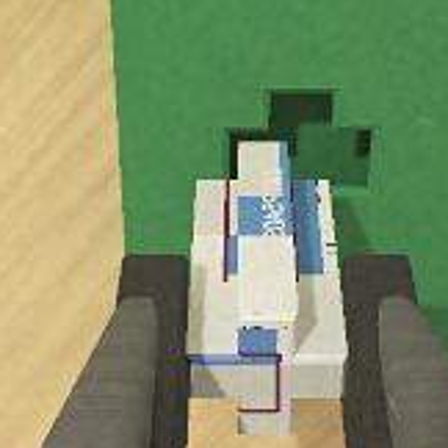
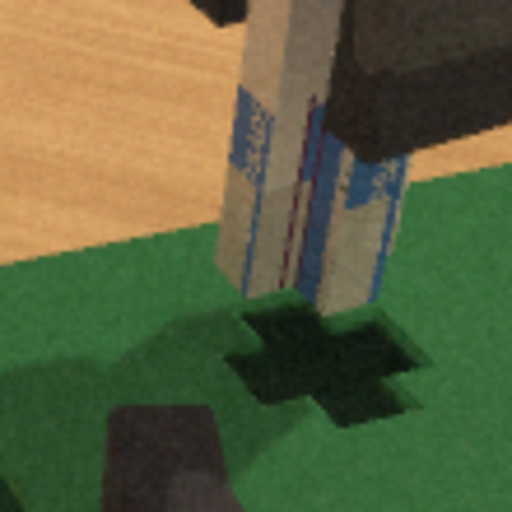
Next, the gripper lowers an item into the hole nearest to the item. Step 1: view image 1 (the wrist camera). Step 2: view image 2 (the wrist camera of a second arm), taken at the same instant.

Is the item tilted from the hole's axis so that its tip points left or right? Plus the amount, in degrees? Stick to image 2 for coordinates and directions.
5 deg right
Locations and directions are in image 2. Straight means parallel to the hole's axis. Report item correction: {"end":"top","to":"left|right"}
{"end":"top","to":"right"}
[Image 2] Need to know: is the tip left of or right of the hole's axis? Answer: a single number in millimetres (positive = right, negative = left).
-4.4
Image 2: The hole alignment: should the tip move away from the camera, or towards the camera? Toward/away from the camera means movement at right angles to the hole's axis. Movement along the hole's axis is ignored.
Towards
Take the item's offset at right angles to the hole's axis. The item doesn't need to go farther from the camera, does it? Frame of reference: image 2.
No, it doesn't.
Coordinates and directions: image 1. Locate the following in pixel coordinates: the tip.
(262, 198)
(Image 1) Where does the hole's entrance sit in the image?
(299, 162)
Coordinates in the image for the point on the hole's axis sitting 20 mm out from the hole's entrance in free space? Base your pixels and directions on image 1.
(308, 234)
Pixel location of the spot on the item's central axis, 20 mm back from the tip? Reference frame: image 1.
(264, 293)
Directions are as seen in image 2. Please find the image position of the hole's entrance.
(323, 355)
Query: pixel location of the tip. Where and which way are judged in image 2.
(302, 263)
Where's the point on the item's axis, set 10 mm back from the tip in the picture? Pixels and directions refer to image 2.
(317, 177)
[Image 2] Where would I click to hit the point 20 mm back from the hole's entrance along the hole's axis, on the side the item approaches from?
(376, 182)
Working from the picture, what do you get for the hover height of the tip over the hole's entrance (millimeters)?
7.8
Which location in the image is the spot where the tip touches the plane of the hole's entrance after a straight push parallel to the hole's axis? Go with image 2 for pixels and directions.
(284, 327)
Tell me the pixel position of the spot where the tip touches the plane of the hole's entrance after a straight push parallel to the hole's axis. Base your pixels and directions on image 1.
(261, 171)
